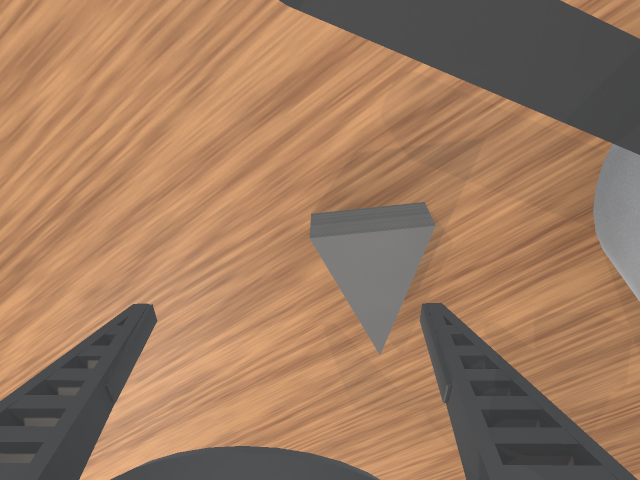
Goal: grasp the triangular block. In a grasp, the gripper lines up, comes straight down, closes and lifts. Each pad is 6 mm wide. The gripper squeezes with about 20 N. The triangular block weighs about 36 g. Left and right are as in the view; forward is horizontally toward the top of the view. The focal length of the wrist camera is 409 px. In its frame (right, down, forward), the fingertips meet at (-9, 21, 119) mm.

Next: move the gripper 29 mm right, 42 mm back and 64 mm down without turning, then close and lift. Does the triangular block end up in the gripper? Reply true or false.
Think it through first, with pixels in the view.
Open fingertips: (282, 290) and (443, 289)
Their height above the table: 12 mm
Way in: clear.
The fingers overlap it by 9 mm from their tips.
Width at the pads: 25 mm
Once gripped, the pads press on it about 20° from head-on.
Weight: about 36 g
Center of mass: (372, 264), 14 mm horizontally from the middle of where it's gripped
The pads can hold that.
Answer: true
